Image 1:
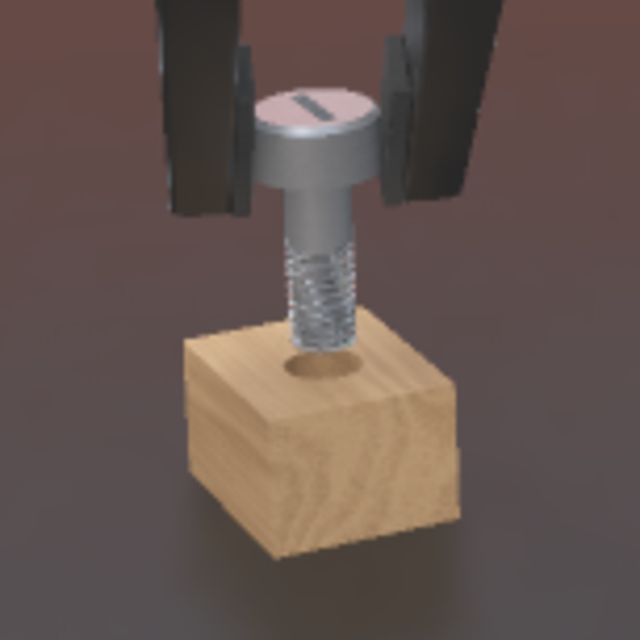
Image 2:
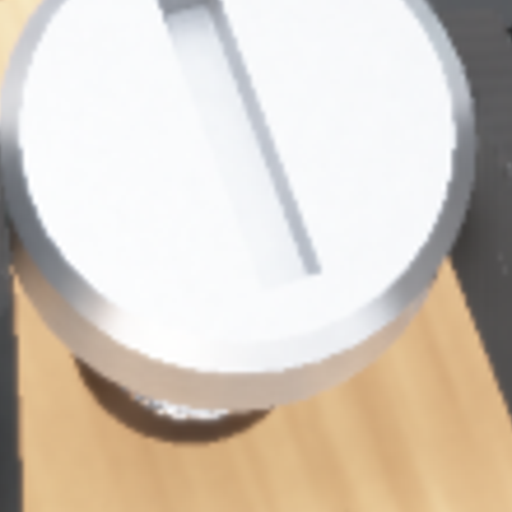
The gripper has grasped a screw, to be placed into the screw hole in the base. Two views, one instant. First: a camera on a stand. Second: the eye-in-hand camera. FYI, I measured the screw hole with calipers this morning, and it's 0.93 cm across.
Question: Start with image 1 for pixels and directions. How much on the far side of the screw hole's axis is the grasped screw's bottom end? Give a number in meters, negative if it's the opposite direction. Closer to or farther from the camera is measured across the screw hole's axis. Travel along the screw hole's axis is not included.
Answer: 0.000
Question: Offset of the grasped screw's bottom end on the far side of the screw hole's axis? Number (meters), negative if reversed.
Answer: 0.000
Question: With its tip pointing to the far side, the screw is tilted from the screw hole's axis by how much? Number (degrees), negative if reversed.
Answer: 0
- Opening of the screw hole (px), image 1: (323, 364)
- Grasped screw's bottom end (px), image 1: (323, 341)
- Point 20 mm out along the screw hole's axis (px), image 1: (316, 201)
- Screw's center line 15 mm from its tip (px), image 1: (318, 219)
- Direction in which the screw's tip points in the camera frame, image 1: [0.02, 0.97, 0.26]
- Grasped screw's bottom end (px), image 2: (194, 321)
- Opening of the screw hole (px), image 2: (187, 326)
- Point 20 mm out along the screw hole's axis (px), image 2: (213, 203)
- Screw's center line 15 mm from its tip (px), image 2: (214, 230)
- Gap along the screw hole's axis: 0.003 m
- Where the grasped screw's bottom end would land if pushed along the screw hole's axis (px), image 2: (190, 337)
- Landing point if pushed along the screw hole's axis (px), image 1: (324, 365)
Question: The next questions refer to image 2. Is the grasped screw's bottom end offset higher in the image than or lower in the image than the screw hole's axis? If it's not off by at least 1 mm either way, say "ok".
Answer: ok
